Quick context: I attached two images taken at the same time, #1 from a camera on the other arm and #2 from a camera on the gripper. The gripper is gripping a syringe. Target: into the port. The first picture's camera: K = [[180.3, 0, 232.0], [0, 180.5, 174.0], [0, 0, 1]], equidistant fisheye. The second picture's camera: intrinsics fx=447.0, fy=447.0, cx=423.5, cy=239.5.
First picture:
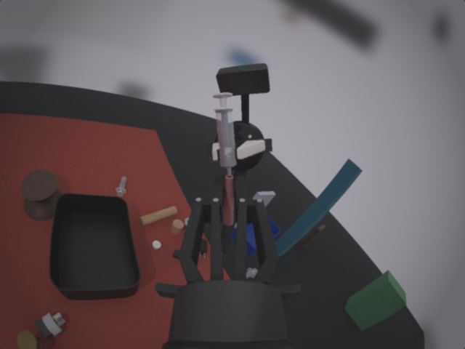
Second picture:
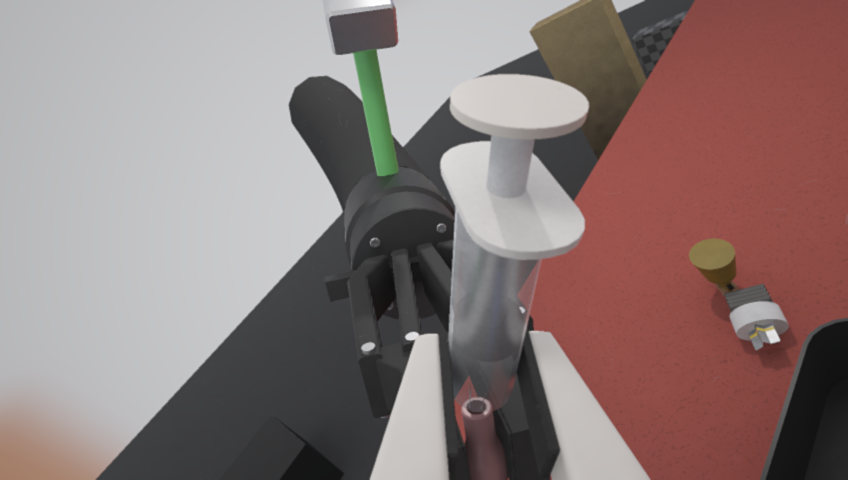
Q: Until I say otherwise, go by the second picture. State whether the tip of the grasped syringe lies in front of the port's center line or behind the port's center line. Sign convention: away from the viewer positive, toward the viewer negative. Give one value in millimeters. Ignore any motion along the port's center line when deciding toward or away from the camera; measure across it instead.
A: -0.4
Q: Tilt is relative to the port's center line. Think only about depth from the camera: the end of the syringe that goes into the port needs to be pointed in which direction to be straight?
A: Toward the camera
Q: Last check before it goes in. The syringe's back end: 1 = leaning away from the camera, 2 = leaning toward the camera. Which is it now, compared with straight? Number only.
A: 2
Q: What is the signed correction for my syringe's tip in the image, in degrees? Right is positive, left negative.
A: 8.8°
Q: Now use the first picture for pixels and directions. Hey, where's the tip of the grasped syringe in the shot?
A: [229, 175]
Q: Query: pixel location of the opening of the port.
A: [229, 176]
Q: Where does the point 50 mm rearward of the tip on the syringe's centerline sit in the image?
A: [225, 126]
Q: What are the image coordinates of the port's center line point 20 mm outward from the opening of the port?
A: [229, 159]
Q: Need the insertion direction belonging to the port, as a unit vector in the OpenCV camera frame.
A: [-0.02, 0.84, 0.54]
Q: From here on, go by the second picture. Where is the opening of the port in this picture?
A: [476, 407]
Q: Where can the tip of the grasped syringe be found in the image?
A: [475, 405]
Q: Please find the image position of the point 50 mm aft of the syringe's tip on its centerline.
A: [495, 264]
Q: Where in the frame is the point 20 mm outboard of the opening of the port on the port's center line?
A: [466, 343]
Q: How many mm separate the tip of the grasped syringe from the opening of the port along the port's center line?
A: 0.7 mm
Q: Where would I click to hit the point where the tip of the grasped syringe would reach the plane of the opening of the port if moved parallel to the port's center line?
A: [476, 408]
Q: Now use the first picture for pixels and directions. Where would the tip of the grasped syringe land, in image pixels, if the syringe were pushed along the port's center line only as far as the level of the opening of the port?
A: [229, 176]
